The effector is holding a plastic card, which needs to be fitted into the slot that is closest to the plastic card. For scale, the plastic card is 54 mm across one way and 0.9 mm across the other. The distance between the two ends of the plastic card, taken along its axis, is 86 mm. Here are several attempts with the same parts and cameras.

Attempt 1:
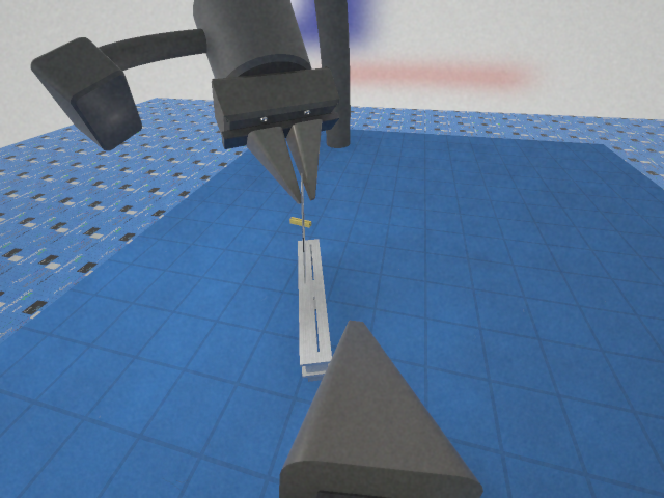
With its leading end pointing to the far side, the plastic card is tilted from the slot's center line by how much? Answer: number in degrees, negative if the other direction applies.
-6
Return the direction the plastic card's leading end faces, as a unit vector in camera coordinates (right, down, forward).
[-0.04, 0.82, 0.58]

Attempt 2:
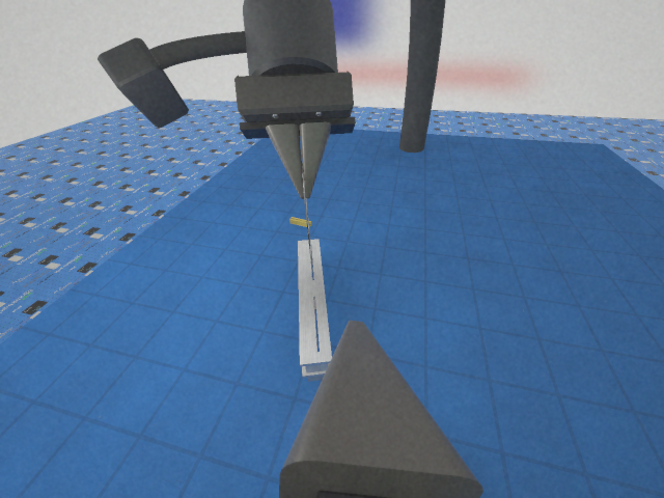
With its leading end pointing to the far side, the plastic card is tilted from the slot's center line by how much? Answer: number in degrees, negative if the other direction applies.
0
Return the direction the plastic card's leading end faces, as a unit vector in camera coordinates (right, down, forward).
[0.02, 0.75, 0.66]

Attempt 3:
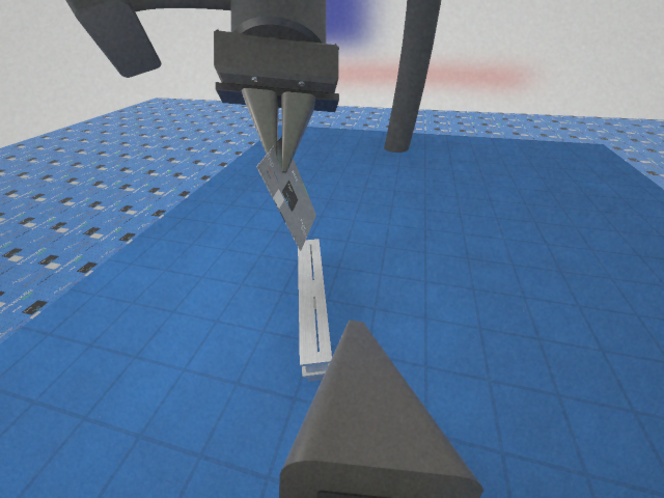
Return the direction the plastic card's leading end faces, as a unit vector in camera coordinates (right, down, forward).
[0.28, 0.70, 0.66]

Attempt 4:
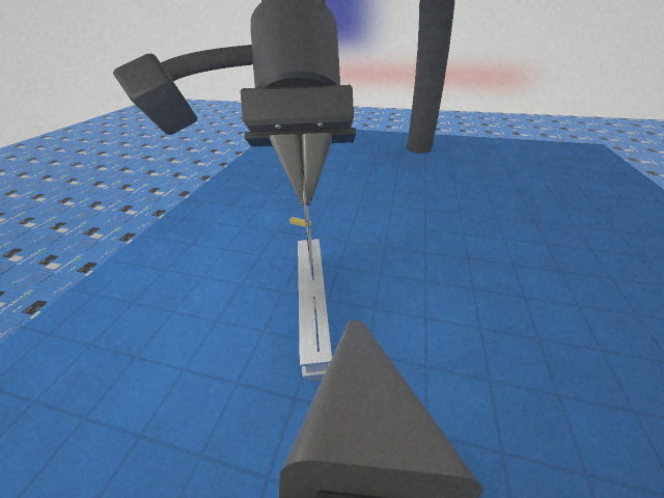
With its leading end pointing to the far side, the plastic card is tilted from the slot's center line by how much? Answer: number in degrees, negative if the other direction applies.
0
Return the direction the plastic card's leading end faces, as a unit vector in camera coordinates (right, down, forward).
[0.02, 0.75, 0.67]

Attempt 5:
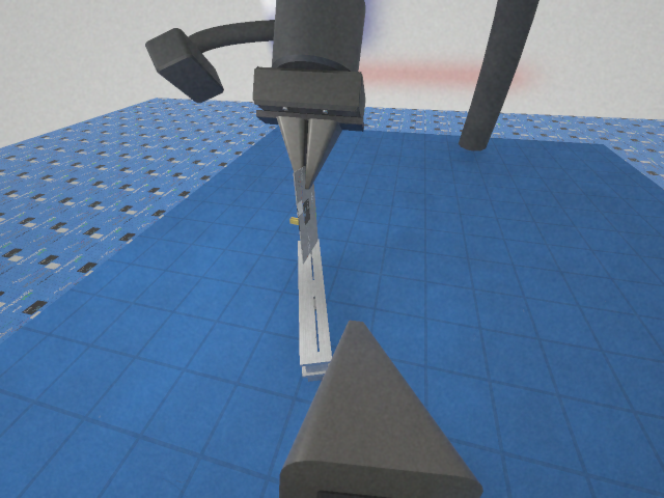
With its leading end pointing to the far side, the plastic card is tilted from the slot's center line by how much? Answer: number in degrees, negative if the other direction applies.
-14
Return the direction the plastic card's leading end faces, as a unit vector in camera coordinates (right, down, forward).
[0.04, 0.89, 0.46]

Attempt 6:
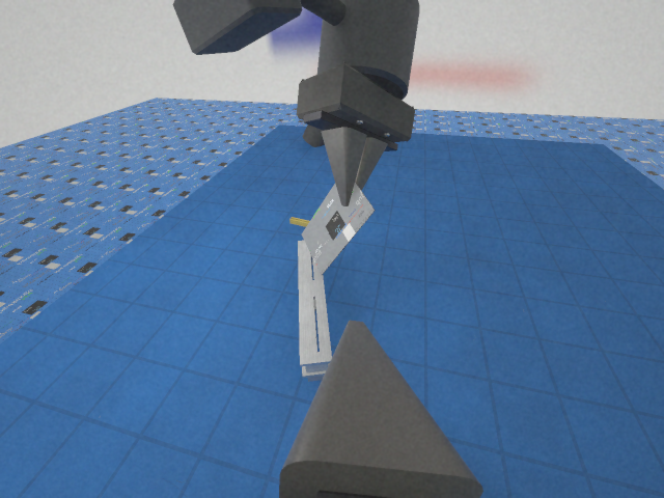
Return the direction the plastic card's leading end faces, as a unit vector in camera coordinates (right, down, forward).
[-0.52, 0.64, 0.56]

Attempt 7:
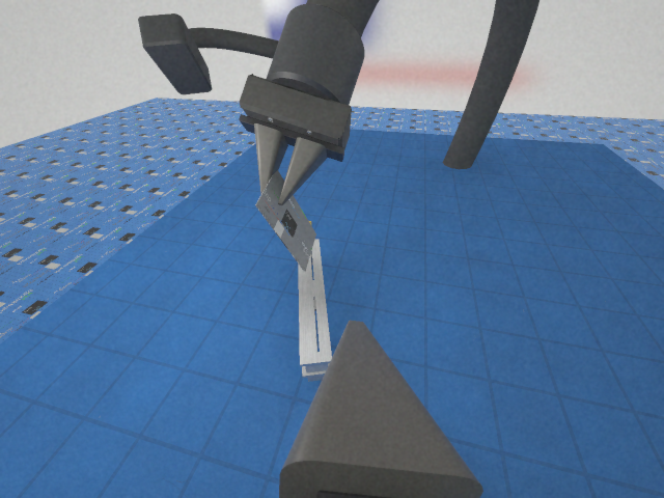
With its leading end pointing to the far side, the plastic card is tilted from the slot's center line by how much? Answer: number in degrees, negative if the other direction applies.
0
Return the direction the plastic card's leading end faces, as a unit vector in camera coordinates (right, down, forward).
[0.38, 0.66, 0.65]
